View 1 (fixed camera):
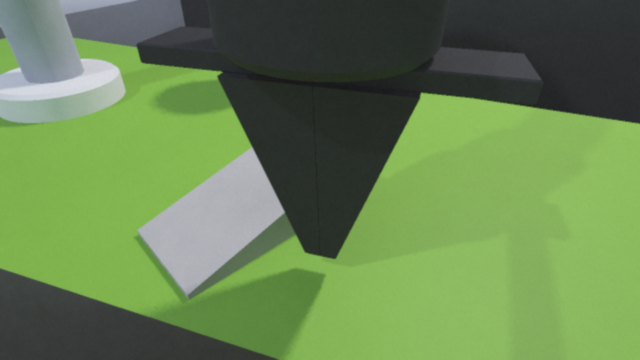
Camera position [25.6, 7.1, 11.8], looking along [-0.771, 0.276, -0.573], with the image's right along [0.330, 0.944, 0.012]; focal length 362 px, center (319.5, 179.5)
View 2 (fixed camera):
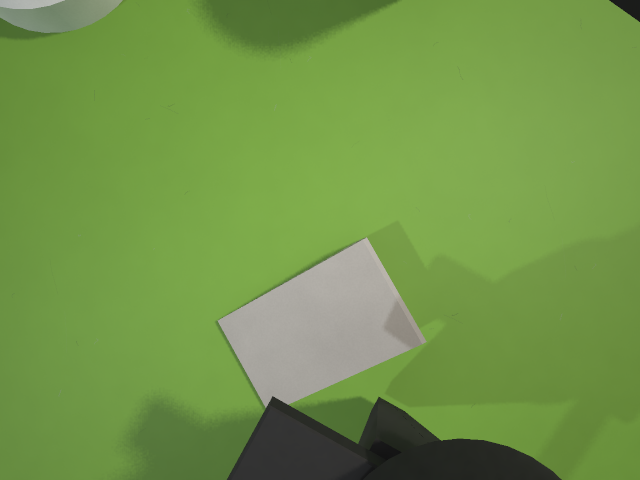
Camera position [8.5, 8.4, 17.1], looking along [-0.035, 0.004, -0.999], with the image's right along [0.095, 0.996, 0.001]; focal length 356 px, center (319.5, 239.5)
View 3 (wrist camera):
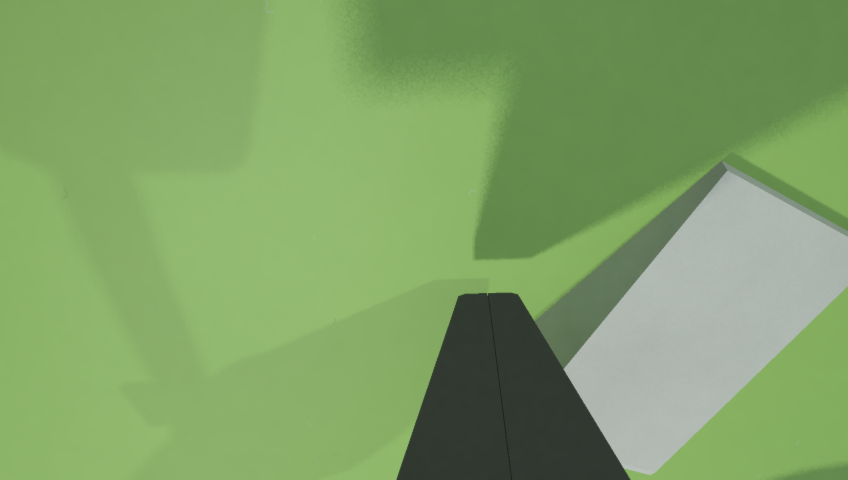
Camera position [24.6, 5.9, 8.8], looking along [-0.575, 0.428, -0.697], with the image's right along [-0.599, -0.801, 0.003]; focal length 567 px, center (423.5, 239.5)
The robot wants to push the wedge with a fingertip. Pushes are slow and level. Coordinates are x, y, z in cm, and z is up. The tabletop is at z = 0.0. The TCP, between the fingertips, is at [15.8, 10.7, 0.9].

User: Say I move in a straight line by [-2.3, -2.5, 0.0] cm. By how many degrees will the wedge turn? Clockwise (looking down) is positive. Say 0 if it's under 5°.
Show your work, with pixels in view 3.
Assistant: The push goes from [487, 300] to [634, 309].
In view 3, it goes mostly right.
The center of mass is at [643, 353].
The push's line passes above the center of mass.
Pushing right, above the center of mass, turns it clockwise.
Answer: 21

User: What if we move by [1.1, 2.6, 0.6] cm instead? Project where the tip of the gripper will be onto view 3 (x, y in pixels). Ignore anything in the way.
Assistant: [365, 341]

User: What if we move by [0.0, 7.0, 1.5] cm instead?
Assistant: [259, 450]

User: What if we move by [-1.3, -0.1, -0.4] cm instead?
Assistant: [516, 313]

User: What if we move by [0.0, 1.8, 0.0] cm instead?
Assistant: [423, 328]
